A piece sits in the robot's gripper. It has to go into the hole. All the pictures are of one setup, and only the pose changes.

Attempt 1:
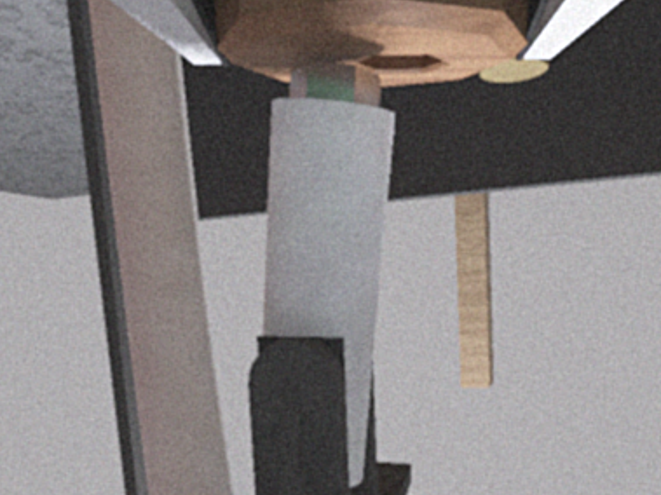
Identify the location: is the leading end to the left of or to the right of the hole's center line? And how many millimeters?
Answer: 10.7 mm left
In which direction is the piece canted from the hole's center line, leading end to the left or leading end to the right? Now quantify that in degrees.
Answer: 6° right
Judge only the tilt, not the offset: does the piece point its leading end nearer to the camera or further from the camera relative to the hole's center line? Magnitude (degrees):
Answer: 1° further
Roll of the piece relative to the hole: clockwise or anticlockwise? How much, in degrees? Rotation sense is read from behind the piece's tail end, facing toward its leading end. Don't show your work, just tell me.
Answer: 2° anticlockwise
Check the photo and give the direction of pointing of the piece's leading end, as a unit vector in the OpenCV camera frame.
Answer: [0.09, -0.96, -0.26]

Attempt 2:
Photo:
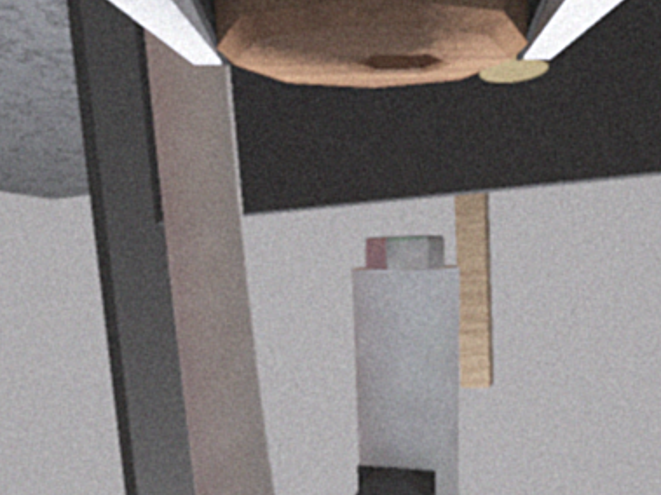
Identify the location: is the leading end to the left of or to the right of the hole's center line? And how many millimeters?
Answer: 0.6 mm right
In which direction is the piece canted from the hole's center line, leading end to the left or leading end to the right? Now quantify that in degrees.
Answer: 0°
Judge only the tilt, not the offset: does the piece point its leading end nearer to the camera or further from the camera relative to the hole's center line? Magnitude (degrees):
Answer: 1° further
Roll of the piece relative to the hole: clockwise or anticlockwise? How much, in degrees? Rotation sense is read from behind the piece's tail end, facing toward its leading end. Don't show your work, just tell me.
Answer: 1° clockwise
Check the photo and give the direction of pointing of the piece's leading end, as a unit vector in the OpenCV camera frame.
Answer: [-0.02, -0.97, -0.26]

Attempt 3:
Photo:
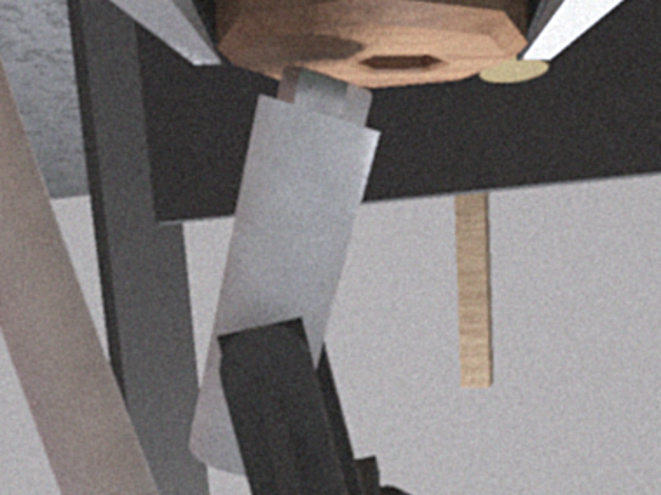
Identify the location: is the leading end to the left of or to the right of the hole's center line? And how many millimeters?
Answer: 11.9 mm left
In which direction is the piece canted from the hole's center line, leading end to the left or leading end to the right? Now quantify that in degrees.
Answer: 17° right
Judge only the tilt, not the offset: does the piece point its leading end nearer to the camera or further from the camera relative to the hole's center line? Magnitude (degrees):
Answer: 5° nearer
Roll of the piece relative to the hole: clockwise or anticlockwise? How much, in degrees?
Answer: 0°
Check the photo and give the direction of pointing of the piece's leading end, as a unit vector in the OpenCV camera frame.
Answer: [0.28, -0.90, -0.34]
